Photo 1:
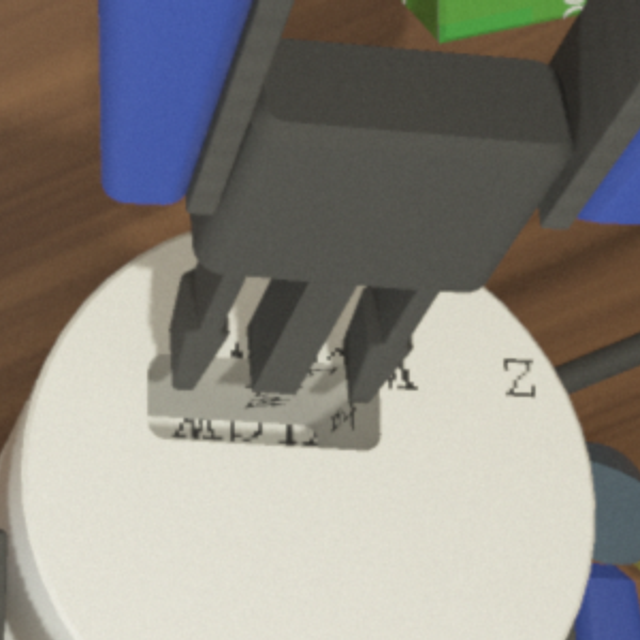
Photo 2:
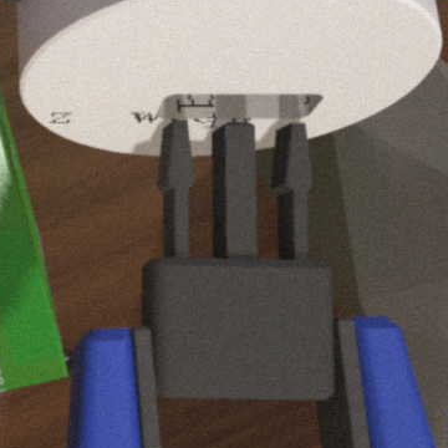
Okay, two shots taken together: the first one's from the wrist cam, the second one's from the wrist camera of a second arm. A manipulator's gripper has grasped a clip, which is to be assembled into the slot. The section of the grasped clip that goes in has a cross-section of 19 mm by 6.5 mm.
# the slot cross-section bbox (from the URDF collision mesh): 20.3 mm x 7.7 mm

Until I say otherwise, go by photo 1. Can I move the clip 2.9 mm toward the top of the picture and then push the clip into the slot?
Not yet. That move goes the wrong way. Swing the clip's tail end 14° toward the bottom of the picture, pivoting on its leading end. Shift the clip 2.9 mm toward the bottom of the picture. Then slide it straight in.

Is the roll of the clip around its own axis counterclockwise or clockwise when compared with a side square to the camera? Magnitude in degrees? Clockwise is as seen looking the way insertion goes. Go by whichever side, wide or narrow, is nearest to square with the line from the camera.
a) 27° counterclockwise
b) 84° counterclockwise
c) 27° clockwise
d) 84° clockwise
a
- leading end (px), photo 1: (269, 364)
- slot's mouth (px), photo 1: (264, 402)
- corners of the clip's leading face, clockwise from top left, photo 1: (168, 325), (363, 340), (370, 404), (172, 389)
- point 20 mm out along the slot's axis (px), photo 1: (336, 321)
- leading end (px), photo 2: (232, 125)
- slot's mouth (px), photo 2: (238, 106)
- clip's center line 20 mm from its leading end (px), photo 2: (234, 278)
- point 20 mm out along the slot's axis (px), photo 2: (254, 255)
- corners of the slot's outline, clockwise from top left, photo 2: (166, 94), (327, 94), (306, 118), (153, 118)
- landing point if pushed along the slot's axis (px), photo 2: (231, 115)
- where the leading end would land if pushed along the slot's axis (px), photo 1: (264, 369)
